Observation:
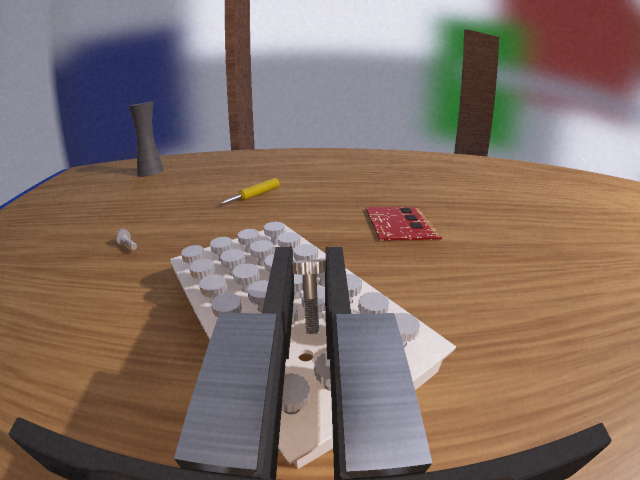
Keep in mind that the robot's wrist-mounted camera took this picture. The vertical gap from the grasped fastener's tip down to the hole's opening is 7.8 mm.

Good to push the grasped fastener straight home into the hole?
No. Swing the grasped fastener's upper end 2.4 deg to the right and 27.8 deg toward the viewer, pivoting on its tip. Shift the grasped fastener 2.7 mm to the left and 4.0 mm toward the viewer. Then guide it straight in.
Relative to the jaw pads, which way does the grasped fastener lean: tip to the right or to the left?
Right
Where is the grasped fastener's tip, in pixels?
(312, 332)
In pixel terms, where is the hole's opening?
(305, 355)
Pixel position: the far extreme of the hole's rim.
(305, 349)
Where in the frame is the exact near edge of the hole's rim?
(305, 361)
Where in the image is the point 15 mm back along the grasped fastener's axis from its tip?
(310, 291)
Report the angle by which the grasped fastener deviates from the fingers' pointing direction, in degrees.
117.7
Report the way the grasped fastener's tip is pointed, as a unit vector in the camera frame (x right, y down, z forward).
[0.06, 1.00, 0.03]
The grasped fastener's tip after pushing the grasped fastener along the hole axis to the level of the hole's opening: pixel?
(312, 347)
